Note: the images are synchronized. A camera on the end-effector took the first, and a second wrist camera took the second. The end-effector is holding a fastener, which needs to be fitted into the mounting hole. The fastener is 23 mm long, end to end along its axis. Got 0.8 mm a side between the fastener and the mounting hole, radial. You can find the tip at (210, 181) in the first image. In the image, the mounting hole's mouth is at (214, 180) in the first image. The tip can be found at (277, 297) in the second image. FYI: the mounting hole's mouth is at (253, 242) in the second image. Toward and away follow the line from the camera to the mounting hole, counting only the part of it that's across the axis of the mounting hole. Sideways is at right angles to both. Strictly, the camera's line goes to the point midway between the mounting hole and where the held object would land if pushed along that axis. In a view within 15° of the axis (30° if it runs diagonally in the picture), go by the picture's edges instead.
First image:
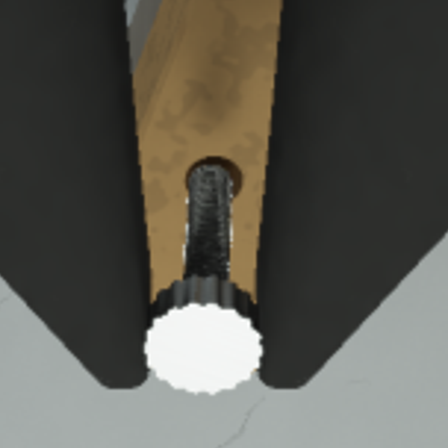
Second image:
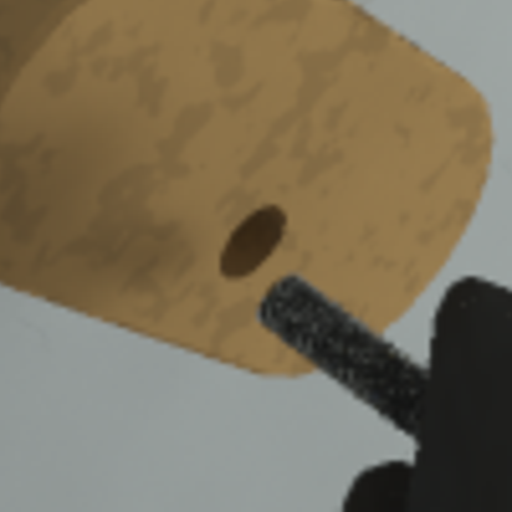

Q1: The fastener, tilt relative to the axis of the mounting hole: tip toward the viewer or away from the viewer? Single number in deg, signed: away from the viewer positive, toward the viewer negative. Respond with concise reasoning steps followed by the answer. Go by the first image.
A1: Tip at (210, 181)
20 mm back along its center line: (204, 321)
If it were straight, that would be at (211, 310)
The difference has a component of 11.9 px away from the viewer
At about 9.82 px/mm, that's 11.9 / 9.82 = 1.2 mm
Its rear end leans asin(1.2 / 20) = 3° that way, so its tip points toward the viewer
Answer: -3
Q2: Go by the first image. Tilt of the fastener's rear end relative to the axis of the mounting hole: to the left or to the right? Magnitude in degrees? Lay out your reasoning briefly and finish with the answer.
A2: Tip at (210, 181)
20 mm back along its center line: (204, 321)
If it were straight, that would be at (211, 310)
The difference has a component of 7.2 px to the left
At about 12.27 px/mm, that's 7.2 / 12.27 = 0.6 mm
Its rear end leans asin(0.6 / 20) = 2° that way, so its tip points to the right
Answer: 2° left
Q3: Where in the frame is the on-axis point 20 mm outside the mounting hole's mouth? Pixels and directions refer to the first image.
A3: (214, 304)
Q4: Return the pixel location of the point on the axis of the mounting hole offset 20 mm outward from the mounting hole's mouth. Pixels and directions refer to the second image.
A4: (492, 421)
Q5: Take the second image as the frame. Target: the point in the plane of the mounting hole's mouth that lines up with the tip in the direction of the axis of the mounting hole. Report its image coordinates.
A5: (218, 251)
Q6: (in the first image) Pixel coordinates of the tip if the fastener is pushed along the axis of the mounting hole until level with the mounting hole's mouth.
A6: (210, 152)
